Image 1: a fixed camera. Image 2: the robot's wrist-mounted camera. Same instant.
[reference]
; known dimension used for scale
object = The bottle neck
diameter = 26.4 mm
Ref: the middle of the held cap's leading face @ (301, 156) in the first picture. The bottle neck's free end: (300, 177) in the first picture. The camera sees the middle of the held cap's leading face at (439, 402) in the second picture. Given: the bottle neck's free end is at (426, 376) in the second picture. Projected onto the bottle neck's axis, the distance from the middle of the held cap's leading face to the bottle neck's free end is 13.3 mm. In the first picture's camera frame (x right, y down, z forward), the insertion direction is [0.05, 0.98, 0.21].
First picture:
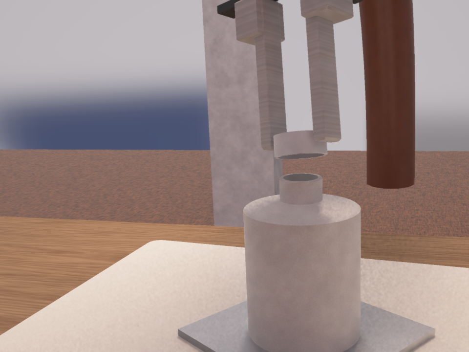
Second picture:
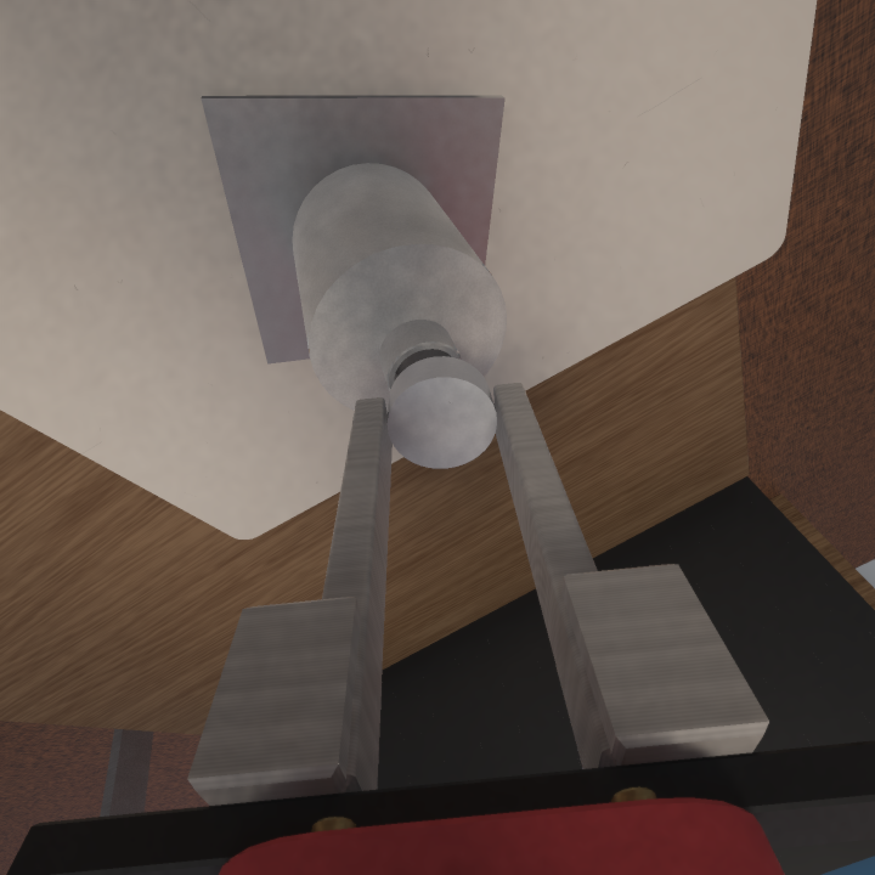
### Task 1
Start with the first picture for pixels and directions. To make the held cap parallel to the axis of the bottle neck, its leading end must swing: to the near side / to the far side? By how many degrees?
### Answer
16.3° to the far side
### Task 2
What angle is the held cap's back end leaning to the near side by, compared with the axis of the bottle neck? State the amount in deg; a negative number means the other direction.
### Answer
-16.3
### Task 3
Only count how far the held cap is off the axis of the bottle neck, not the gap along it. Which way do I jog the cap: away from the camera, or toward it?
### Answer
away
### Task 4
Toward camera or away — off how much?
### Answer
0.9 mm toward the camera.
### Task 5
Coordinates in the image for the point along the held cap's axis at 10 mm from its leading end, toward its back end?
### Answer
(299, 140)
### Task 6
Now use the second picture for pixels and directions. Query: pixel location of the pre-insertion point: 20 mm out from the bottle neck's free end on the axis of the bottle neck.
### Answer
(442, 416)
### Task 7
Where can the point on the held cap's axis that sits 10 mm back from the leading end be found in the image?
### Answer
(441, 419)
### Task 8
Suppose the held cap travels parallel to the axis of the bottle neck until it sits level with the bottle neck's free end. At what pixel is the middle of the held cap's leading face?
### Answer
(429, 376)
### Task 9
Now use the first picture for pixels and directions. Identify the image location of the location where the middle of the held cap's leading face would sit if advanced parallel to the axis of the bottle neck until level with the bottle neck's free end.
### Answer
(301, 177)
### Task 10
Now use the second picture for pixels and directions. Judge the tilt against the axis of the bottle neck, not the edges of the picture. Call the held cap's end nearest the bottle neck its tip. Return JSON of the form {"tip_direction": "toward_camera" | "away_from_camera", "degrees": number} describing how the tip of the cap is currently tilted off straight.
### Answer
{"tip_direction": "away_from_camera", "degrees": 14.0}
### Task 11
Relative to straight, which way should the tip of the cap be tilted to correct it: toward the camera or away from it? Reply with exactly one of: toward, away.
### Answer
toward
